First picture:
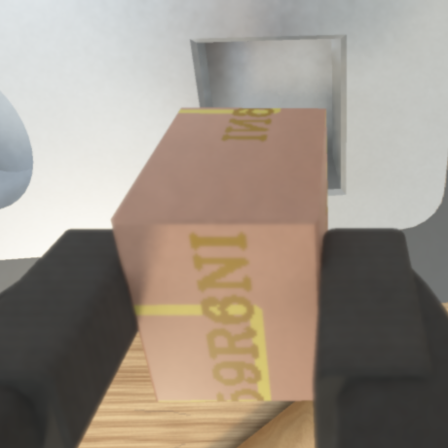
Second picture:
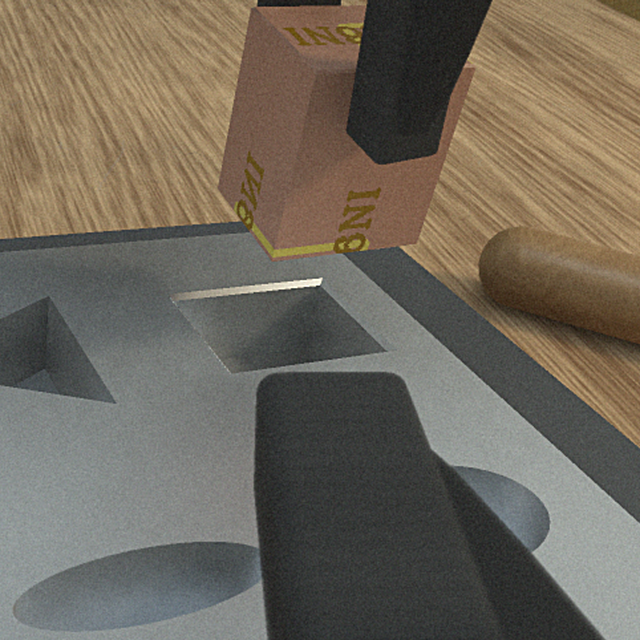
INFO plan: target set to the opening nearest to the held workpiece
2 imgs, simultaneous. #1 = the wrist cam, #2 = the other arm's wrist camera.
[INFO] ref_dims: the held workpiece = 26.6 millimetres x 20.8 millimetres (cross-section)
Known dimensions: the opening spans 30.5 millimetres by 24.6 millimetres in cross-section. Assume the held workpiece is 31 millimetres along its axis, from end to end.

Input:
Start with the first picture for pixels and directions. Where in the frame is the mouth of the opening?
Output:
(275, 124)
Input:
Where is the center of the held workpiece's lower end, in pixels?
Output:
(261, 188)
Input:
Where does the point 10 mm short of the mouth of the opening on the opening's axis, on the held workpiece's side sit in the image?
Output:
(278, 148)
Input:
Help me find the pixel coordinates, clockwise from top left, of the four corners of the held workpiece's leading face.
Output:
(181, 106), (326, 107), (328, 257), (205, 257)
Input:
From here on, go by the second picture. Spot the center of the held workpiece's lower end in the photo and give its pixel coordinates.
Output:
(315, 218)
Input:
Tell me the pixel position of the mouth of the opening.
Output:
(280, 321)
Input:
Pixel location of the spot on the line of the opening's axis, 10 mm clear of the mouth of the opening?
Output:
(290, 271)
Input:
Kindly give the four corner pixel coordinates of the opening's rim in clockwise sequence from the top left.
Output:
(174, 296), (320, 280), (389, 348), (233, 370)
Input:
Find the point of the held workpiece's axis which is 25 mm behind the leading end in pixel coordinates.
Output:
(352, 76)
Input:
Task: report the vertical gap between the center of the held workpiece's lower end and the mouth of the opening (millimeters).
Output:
21.5 mm
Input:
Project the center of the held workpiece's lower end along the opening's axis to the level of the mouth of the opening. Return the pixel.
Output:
(293, 330)
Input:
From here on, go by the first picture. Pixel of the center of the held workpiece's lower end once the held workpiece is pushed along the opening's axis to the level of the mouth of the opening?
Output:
(258, 130)
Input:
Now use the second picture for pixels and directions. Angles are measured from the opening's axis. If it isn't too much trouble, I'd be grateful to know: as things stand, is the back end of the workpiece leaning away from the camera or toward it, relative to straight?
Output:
Toward
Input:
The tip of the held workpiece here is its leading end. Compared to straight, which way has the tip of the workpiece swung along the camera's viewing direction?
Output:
Away from the camera
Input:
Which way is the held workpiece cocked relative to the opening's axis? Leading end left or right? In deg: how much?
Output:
left, 3°
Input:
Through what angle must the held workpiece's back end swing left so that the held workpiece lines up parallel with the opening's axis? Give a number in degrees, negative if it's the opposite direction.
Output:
3
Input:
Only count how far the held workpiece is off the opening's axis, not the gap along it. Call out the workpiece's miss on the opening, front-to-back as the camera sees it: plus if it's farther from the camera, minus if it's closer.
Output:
-2.2 mm
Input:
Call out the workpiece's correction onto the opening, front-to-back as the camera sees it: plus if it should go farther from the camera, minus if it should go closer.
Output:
+2.2 mm
